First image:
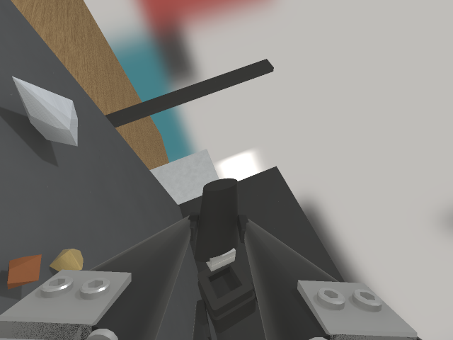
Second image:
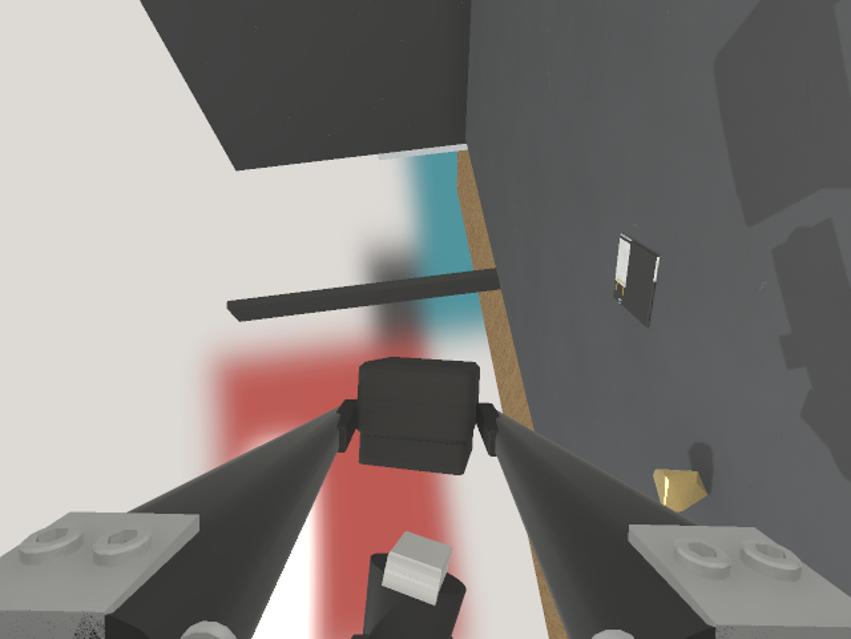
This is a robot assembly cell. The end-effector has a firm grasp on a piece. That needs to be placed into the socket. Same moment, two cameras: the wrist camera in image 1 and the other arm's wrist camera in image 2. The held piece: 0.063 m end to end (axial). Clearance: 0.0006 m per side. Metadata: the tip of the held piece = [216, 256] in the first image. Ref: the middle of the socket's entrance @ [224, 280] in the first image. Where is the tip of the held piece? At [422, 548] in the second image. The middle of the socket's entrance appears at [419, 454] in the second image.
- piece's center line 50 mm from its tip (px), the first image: [219, 202]
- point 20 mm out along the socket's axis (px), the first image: [221, 264]
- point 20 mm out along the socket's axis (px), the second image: [417, 510]
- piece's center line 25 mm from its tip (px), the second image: [407, 620]
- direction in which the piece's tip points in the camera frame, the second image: [0.21, -0.98, 0.04]
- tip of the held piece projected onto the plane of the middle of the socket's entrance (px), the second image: [426, 456]
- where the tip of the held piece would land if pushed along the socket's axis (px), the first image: [221, 283]
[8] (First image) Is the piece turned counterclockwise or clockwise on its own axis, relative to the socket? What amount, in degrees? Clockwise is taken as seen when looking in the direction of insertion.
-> counterclockwise, 3°
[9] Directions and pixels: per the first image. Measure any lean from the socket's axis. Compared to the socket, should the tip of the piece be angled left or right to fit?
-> Right.
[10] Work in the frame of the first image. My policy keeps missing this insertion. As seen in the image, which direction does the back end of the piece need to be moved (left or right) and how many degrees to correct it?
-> Left, 9 degrees
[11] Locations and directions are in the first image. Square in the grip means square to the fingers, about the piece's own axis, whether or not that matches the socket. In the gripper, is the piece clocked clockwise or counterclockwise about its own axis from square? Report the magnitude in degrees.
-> counterclockwise, 31°
